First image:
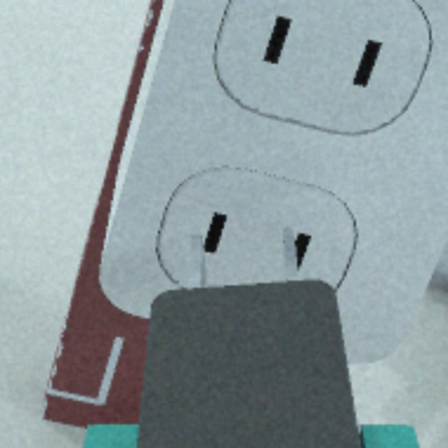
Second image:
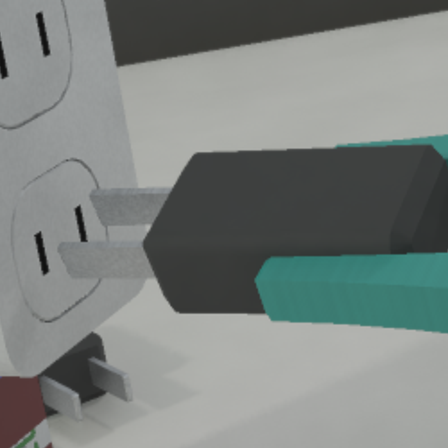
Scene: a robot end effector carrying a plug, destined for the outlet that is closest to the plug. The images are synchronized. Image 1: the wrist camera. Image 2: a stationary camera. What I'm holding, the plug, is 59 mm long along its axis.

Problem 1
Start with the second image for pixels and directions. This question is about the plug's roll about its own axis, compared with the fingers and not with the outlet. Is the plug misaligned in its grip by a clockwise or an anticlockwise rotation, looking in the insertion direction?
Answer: Anticlockwise
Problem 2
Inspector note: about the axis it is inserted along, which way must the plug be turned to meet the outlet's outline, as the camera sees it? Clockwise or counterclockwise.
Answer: clockwise
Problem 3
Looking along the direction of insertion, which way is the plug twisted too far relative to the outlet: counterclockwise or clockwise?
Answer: counterclockwise
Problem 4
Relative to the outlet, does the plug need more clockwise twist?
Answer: Yes.
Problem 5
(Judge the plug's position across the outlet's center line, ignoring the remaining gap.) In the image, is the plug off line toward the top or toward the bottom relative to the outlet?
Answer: Toward the top
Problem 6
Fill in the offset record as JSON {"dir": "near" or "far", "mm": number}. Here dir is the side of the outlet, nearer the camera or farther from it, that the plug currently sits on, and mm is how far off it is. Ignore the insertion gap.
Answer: {"dir": "near", "mm": 3.1}
